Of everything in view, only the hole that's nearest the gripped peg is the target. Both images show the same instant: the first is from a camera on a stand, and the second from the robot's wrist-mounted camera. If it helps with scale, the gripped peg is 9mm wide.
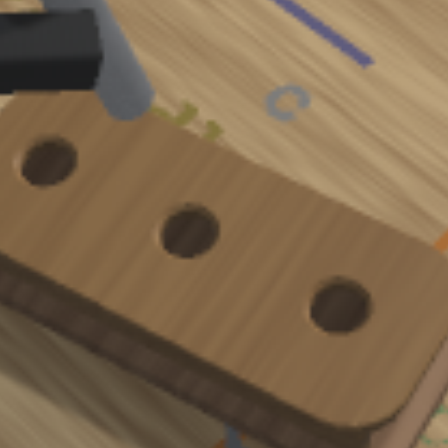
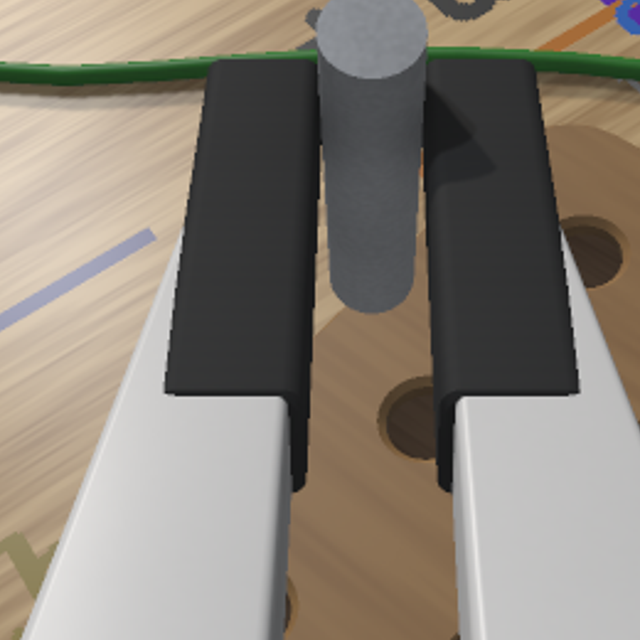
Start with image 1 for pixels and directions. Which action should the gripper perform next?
Swing the gripped peg's back end 10 degrees right and 7 degrees to the far side, pivoting on its tip. Shift the gripped peg 6.3 mm right and 2.3 mm to the near side. Then guide it straight in.
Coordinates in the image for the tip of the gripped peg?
[129, 97]
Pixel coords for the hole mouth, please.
[186, 231]
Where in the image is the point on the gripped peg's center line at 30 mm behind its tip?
[79, 11]
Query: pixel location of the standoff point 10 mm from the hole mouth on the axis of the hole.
[182, 202]
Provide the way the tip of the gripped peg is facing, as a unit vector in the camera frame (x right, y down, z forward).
[0.22, 0.48, 0.85]
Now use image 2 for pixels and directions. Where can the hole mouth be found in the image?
[426, 418]
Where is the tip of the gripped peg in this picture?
[371, 274]
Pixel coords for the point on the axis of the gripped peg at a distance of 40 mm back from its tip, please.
[371, 75]
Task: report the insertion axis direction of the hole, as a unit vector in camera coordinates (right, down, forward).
[0.11, 0.64, 0.76]
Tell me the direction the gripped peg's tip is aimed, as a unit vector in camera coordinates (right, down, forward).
[0.00, 0.49, 0.87]
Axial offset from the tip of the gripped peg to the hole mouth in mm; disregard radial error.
41.7 mm
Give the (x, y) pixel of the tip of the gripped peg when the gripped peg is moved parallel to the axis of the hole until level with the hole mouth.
[408, 463]
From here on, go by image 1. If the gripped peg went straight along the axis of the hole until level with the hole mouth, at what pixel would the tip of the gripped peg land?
[152, 227]
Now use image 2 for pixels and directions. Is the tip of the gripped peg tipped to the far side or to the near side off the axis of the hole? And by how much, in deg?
Far side, 11 degrees
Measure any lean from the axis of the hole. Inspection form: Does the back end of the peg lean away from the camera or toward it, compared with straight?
The back end leans 11° toward the camera.
